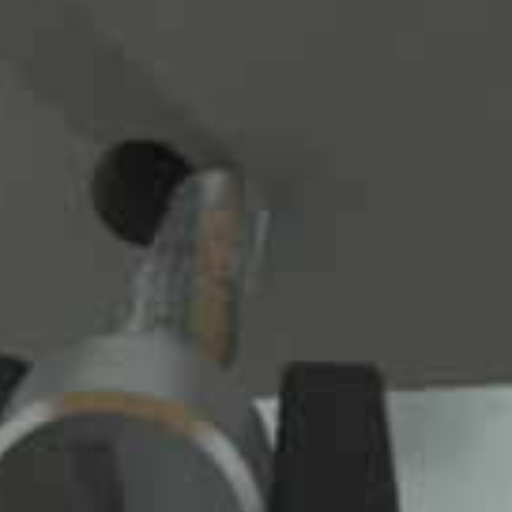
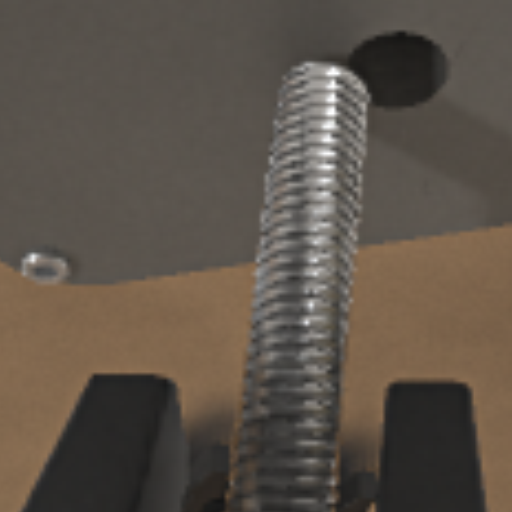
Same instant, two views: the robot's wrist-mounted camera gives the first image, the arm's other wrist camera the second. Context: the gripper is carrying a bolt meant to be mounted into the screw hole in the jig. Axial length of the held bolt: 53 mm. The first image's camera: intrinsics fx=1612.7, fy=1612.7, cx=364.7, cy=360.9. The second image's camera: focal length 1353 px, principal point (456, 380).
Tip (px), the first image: (217, 215)
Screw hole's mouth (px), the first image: (145, 194)
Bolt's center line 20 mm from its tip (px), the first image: (188, 303)
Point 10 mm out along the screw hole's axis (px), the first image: (112, 231)
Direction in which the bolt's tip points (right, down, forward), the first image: [0.02, -0.39, 0.92]
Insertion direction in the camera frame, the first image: [0.13, -0.38, 0.92]
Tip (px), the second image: (323, 92)
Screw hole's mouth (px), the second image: (396, 71)
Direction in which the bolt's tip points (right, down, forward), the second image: [0.02, -0.84, 0.54]
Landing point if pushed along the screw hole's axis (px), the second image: (322, 70)
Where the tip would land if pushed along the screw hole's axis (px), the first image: (224, 205)
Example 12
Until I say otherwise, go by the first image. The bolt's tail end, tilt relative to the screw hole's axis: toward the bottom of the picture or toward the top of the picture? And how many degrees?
0.5° down
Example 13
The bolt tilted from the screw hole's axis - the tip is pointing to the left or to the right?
Left
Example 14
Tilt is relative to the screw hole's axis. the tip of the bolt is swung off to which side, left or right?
left
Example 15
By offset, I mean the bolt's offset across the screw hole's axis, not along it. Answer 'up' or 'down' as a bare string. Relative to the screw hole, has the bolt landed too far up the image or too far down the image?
down
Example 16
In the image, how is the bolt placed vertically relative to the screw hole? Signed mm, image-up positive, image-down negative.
-1 mm
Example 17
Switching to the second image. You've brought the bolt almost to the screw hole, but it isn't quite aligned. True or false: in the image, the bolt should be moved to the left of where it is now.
False
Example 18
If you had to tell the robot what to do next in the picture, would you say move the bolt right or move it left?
I'd say move it right.
